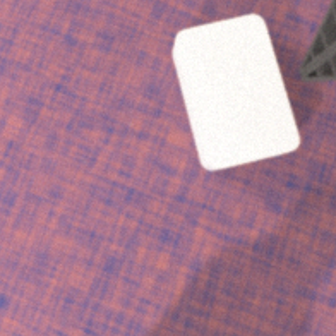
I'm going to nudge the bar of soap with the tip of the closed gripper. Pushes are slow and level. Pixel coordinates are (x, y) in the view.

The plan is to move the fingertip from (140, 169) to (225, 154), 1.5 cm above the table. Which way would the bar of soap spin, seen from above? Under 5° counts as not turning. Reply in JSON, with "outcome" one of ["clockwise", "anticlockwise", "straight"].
{"outcome": "anticlockwise"}
